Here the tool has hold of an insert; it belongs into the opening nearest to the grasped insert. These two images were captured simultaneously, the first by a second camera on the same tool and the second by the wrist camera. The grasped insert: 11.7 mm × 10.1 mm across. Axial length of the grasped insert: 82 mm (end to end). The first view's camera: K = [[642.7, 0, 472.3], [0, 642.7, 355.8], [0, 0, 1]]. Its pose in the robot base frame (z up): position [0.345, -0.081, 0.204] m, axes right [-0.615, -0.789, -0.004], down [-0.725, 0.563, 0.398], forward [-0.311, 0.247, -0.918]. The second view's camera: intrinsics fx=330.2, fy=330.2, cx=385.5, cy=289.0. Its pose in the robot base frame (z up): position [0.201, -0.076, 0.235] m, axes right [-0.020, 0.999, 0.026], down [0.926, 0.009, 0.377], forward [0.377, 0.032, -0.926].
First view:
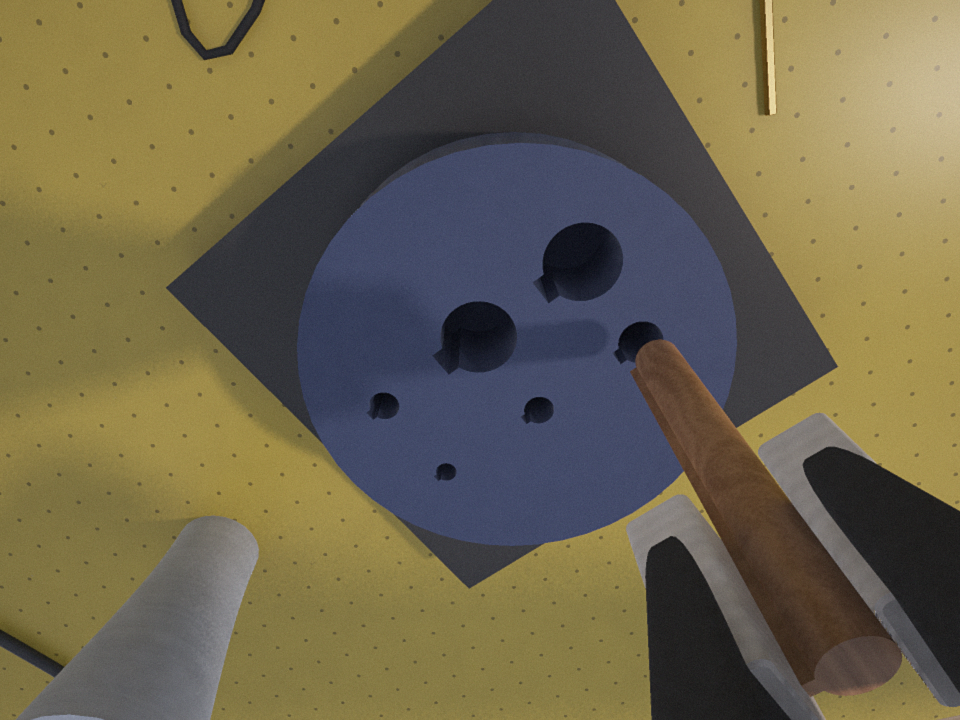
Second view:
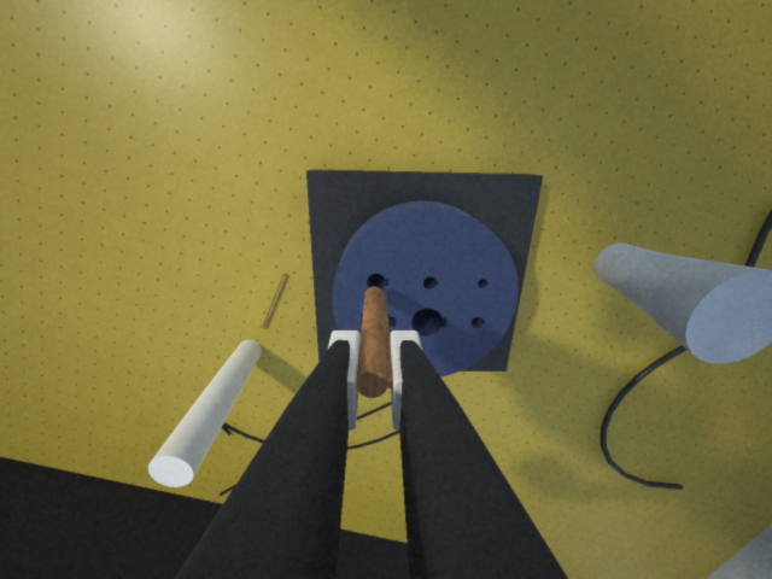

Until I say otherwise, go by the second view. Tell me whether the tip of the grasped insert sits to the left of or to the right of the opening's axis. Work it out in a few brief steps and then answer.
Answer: Leading end at (374, 295), opening at (376, 282)
Gap along the axis ≈ 15.4 mm
Pushed straight in, it lands at (374, 285)
Its miss has a component of 2.0 px to the left
Scale that way ≈ 1.69 px/mm
Offset = 2.0 / 1.69 = 1.2 mm
Answer: Left

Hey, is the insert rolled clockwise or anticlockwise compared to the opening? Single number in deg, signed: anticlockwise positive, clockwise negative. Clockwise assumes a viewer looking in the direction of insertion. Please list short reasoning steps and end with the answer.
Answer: Across its leading end, its midline runs from (363, 295) to (384, 295)
Matched to the opening, that would run from (363, 295) to (384, 295)
So it's rolled about 0°
Answer: 0

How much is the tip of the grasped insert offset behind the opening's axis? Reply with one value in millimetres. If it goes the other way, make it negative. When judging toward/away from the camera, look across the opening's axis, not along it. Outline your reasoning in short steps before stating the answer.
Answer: The second view: leading end at (374, 295), opening at (376, 282)
The first view: leading end at (657, 359), opening at (640, 342)
Let g be the gap along the axis, d the offset away from the second view's camera, and s the offset to the right in the second view
s ≈ -1.2 mm
In the second view it looks 7.1 mm out along the axis: 0.36 g + 0.93 d + 0.01 s = 7.1
In the first view it looks 5.3 mm out along the axis: 0.44 g - 0.9 d + 0.05 s = 5.3
Solving: g = 15.5 mm, d = 1.6 mm
Answer: 1.6

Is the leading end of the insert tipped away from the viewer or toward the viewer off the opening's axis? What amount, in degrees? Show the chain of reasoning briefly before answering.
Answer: Leading end at (374, 295)
50 mm back along its center line: (373, 337)
If it were straight, that would be at (373, 343)
The difference has a component of 5.4 px toward the viewer
At about 2.12 px/mm, that's 5.4 / 2.12 = 2.5 mm
Its tail end leans asin(2.5 / 50) = 3° that way, so its leading end points away from the viewer
Answer: 3 deg away

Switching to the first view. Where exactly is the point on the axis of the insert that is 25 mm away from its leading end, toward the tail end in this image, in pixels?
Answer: (693, 415)

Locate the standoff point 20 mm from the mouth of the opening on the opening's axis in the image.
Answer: (661, 375)

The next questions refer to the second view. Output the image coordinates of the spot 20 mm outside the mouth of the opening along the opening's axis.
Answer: (376, 295)

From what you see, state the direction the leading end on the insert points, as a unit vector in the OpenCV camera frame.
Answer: [-0.03, -0.33, 0.94]

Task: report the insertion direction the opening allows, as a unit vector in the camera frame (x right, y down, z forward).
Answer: [-0.03, -0.38, 0.93]

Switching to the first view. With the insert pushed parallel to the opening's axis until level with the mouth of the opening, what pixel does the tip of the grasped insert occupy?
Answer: (641, 334)

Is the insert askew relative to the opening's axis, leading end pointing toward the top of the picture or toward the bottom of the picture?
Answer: Up

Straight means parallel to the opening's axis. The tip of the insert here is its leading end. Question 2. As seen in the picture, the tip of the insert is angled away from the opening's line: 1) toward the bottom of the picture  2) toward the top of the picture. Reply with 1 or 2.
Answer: 2
